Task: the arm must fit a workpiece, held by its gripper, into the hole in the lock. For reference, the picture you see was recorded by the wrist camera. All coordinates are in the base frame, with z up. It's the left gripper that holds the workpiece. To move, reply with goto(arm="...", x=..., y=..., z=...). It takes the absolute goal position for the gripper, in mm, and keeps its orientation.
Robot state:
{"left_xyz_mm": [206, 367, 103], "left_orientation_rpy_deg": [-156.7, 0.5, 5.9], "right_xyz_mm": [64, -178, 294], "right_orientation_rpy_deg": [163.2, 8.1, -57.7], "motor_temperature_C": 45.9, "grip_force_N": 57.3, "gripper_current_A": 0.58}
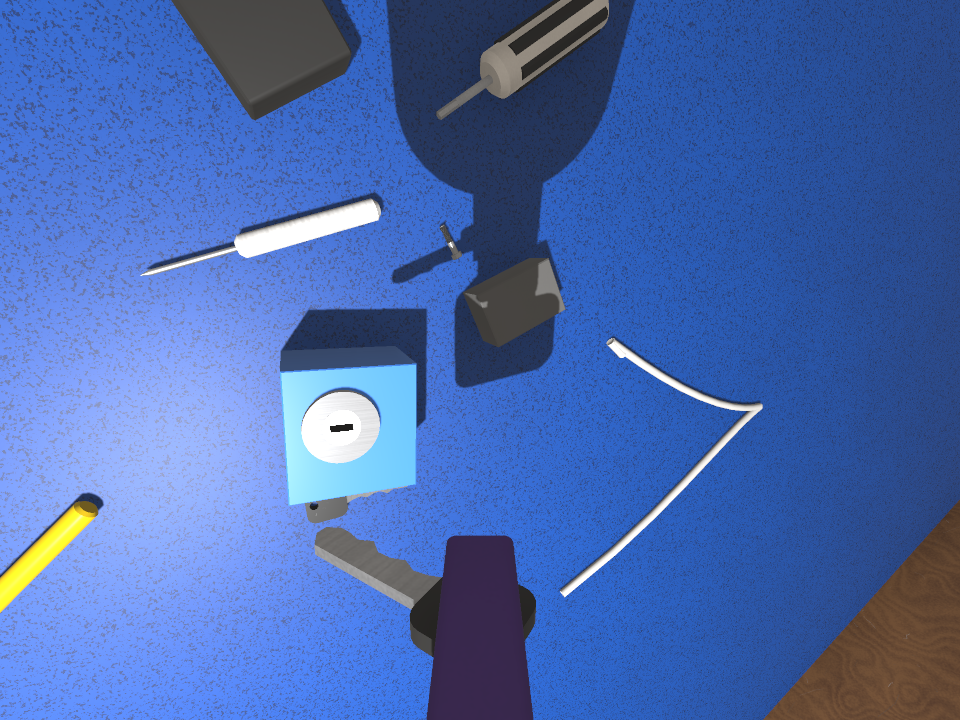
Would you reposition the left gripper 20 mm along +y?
goto(arm="left", x=206, y=387, z=103)

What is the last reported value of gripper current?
0.58 A
